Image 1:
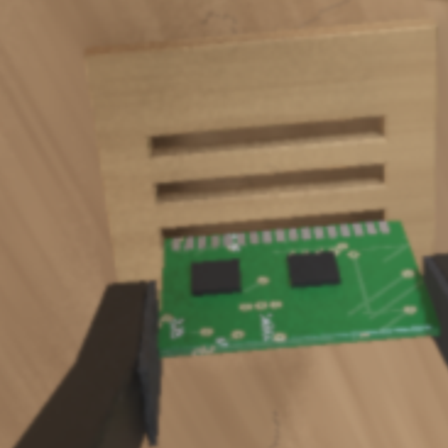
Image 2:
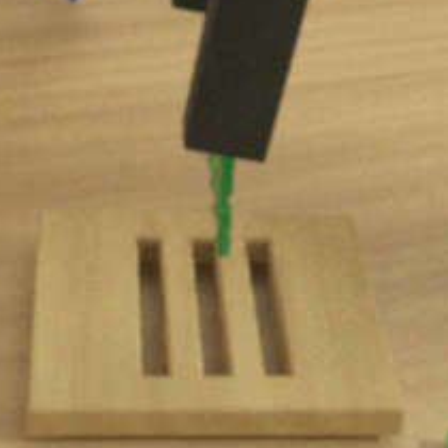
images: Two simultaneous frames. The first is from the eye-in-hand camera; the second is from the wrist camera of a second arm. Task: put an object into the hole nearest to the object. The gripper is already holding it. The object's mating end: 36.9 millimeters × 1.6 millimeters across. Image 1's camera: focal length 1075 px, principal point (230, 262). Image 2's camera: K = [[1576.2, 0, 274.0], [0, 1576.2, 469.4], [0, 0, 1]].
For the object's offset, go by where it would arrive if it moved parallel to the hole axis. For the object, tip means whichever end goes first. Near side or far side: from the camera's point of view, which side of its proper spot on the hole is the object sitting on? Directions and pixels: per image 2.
Near side
